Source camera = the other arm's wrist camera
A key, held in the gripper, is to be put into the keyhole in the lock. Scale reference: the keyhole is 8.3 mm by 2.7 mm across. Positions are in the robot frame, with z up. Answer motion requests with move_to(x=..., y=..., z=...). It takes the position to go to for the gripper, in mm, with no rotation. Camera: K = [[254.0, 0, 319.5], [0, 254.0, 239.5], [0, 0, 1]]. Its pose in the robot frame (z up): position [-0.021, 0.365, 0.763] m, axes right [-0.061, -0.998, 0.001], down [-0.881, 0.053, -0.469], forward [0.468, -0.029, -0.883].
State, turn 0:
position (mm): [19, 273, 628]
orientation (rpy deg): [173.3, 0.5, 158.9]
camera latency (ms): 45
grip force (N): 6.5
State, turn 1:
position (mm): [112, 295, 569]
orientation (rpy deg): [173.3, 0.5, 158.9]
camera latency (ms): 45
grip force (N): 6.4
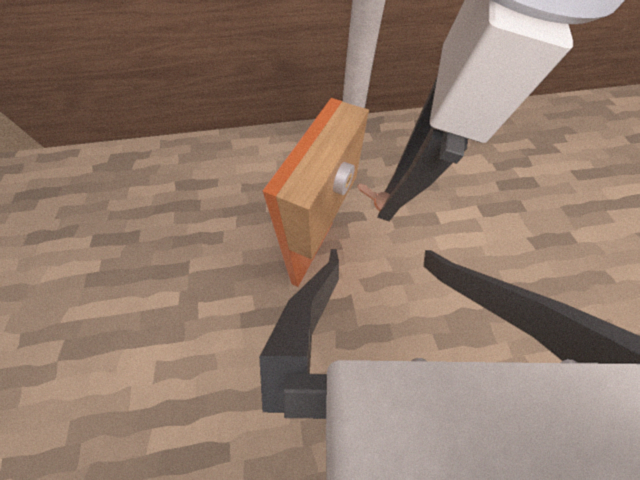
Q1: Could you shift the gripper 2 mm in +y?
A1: move_to(x=112, y=297, z=569)

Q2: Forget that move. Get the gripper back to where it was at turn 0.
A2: move_to(x=19, y=273, z=628)
